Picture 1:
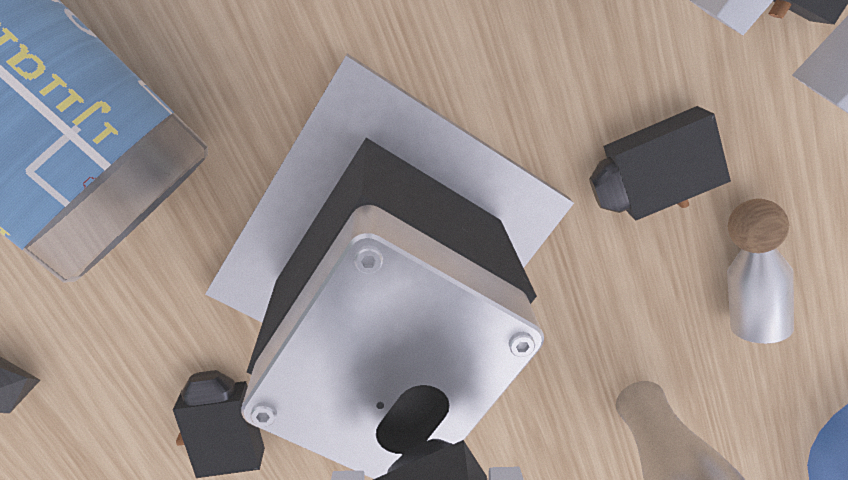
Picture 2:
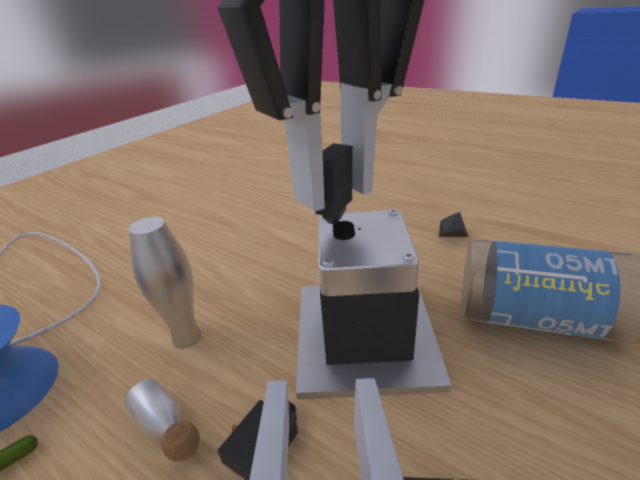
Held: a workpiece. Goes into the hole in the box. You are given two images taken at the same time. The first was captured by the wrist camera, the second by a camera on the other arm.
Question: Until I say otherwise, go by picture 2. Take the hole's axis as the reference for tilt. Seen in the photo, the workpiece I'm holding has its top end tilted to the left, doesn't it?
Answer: No
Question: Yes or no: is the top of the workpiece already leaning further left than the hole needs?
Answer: no
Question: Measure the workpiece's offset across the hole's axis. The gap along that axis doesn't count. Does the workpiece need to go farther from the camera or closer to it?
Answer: Closer to the camera, by 2.5 mm.
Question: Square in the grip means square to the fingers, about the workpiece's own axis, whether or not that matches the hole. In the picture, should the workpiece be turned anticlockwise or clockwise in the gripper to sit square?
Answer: clockwise
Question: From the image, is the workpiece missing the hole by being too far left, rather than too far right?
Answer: Yes
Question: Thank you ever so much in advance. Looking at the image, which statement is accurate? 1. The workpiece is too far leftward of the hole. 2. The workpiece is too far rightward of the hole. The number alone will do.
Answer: 1
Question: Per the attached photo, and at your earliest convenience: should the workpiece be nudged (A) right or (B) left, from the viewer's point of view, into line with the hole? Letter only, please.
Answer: A
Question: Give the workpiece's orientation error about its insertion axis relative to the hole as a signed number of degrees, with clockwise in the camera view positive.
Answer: 28.6°
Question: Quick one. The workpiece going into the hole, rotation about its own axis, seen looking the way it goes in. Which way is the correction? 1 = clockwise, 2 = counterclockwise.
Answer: 2
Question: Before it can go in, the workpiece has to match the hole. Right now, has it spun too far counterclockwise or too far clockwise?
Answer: clockwise
